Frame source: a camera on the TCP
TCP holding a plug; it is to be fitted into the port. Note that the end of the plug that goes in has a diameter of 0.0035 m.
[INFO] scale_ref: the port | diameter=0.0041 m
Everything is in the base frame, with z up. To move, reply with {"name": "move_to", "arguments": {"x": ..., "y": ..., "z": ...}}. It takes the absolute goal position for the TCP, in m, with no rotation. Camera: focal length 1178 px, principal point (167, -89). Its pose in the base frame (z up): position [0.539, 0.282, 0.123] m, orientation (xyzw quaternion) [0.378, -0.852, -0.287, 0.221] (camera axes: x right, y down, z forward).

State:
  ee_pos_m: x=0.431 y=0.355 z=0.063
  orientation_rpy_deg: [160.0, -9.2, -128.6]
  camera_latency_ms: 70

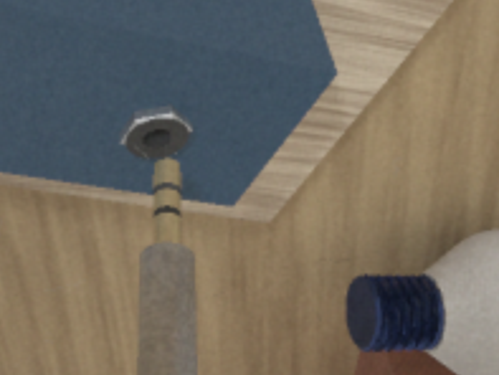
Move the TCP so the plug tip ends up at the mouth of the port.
{"name": "move_to", "arguments": {"x": 0.429, "y": 0.357, "z": 0.057}}
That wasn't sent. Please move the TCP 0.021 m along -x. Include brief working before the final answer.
Now at x=0.431 y=0.355 z=0.063
Move by x=-0.021 y=0.000 z=0.000
x: 0.431 - 0.021 = 0.410
y: 0.355 + 0.000 = 0.355
z: 0.063 + 0.000 = 0.063
=> {"name": "move_to", "arguments": {"x": 0.410, "y": 0.355, "z": 0.063}}
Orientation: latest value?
[160.0, -9.2, -128.6]
